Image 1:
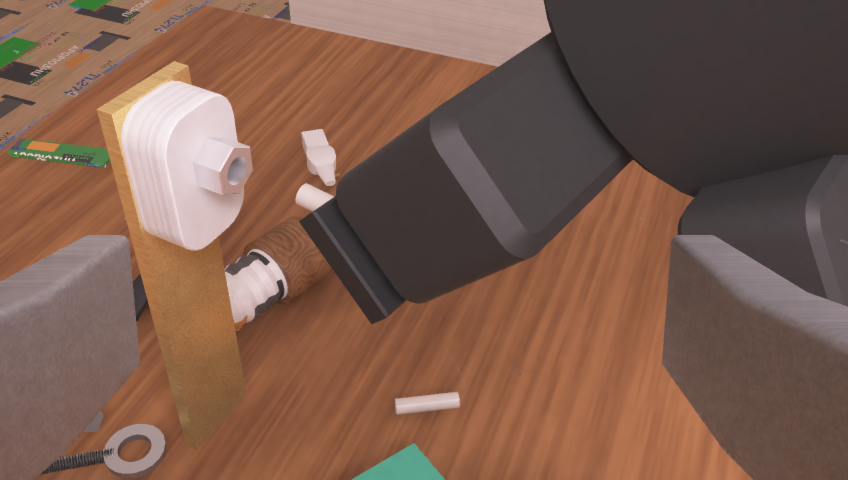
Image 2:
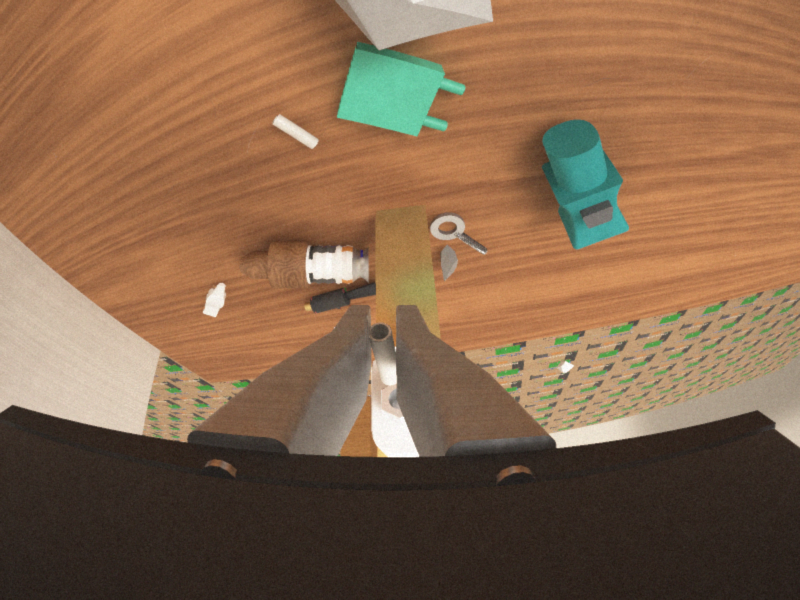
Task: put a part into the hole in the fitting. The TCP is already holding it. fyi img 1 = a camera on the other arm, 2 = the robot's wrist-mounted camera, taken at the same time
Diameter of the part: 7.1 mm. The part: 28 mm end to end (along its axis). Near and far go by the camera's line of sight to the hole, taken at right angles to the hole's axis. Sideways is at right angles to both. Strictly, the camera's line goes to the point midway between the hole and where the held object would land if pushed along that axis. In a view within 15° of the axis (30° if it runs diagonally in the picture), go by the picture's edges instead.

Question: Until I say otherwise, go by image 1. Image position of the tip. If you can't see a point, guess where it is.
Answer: [302, 194]

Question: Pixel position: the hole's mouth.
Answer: [237, 170]

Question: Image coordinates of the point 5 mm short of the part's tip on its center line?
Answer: [315, 200]

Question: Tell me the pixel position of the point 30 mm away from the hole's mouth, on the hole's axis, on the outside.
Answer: [316, 199]

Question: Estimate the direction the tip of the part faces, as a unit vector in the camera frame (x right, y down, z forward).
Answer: [-0.85, -0.41, 0.31]

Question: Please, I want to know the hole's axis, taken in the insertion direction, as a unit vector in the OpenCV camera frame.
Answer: [-0.88, -0.32, 0.34]

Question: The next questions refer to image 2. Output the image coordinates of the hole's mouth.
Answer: [399, 398]

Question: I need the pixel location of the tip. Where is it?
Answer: [390, 376]

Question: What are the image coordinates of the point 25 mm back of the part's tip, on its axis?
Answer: [381, 337]

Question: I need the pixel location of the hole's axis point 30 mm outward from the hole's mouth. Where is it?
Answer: [388, 370]

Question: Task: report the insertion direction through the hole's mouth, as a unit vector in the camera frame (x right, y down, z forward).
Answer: [0.15, 0.53, 0.83]

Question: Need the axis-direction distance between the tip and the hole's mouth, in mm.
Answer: 24.9 mm

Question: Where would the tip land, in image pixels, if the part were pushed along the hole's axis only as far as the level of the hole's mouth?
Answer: [399, 398]

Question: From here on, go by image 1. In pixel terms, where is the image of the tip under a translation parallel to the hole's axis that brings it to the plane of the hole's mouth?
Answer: [237, 170]

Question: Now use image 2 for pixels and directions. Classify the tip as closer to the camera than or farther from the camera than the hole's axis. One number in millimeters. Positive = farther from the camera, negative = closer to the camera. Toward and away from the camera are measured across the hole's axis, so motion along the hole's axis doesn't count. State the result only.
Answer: -0.2
